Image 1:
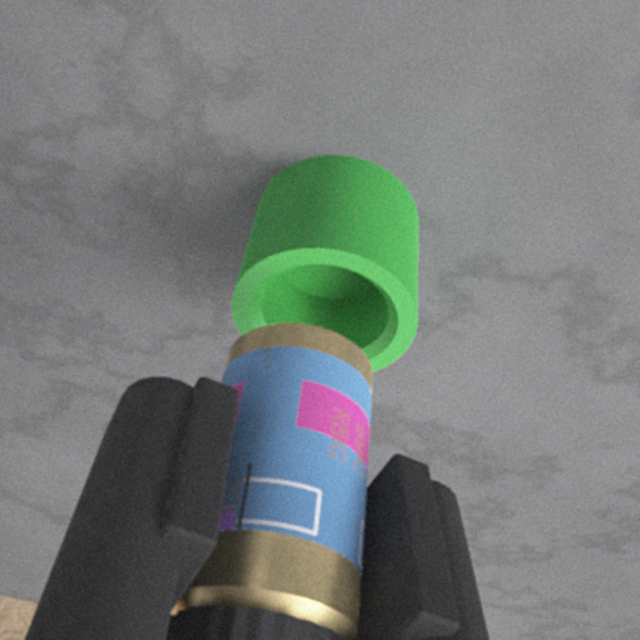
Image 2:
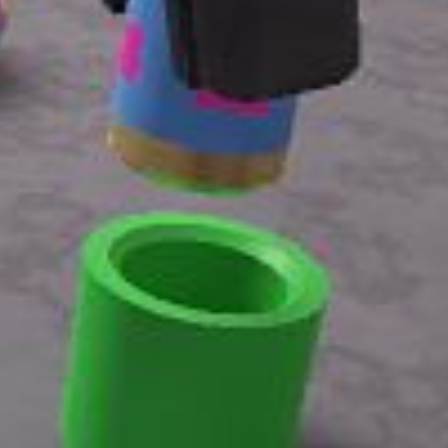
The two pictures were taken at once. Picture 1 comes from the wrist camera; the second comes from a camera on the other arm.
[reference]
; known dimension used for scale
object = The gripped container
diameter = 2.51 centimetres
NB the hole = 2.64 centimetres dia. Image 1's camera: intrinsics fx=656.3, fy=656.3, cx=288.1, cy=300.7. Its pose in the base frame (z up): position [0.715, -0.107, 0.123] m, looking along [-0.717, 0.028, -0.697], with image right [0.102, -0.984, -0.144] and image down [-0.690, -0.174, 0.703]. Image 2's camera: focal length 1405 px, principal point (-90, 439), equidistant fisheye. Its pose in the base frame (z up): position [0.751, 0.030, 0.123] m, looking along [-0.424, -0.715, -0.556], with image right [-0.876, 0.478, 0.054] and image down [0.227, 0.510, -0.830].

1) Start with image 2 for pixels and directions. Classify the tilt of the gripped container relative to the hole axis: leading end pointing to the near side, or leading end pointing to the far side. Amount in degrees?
3° to the near side

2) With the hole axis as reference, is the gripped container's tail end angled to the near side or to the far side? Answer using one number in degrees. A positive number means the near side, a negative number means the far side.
-3

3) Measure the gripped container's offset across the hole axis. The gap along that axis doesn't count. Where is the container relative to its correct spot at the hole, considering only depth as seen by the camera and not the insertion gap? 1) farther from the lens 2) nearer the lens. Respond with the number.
2

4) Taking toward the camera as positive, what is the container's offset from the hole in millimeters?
8.1 mm
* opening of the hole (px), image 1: (322, 319)
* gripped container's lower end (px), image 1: (300, 360)
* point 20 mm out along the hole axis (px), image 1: (310, 398)
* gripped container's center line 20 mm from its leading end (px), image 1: (285, 465)
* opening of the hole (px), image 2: (206, 266)
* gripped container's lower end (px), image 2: (193, 166)
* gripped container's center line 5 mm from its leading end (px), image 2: (199, 133)
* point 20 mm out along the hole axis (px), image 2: (227, 144)
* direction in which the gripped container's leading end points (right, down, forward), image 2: [-0.09, 0.85, 0.52]
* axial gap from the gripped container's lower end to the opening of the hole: 18.7 mm
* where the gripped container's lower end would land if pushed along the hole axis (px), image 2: (174, 284)
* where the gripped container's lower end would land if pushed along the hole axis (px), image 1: (313, 286)
